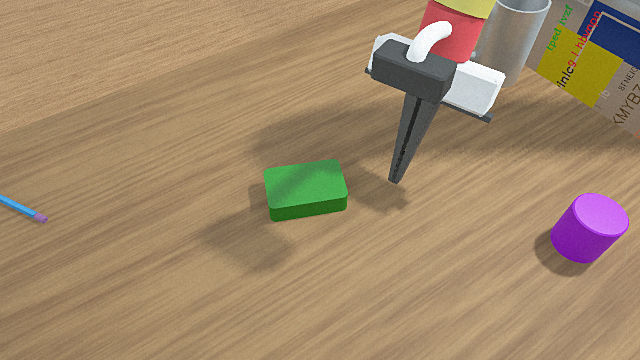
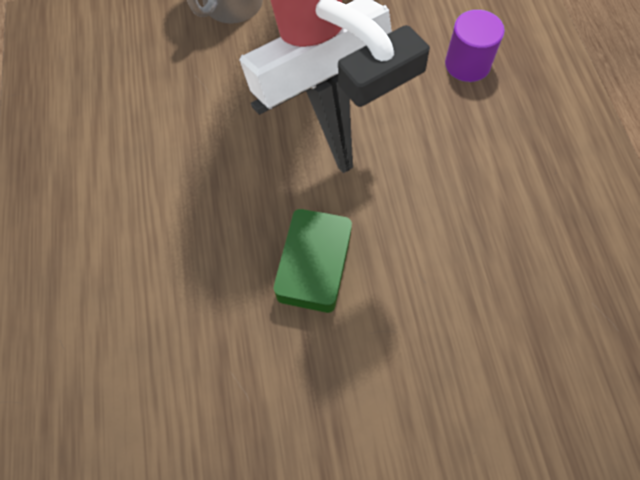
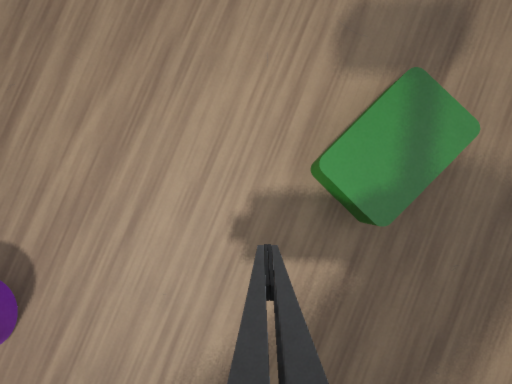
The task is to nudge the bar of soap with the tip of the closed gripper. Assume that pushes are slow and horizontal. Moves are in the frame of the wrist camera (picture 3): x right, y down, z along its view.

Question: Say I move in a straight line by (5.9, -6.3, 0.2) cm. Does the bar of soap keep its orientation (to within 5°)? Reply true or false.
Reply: false

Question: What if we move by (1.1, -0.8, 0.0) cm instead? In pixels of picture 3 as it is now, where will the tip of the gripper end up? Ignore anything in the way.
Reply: (284, 237)

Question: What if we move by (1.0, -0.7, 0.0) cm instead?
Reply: (283, 239)

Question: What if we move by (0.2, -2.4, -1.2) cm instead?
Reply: (271, 212)

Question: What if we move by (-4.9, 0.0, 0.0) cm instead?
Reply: (187, 250)

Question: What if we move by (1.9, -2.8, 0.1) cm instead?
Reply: (299, 204)

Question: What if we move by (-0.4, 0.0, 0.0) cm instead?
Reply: (261, 250)

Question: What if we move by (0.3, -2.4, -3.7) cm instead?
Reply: (276, 217)

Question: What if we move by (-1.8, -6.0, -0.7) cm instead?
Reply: (235, 149)
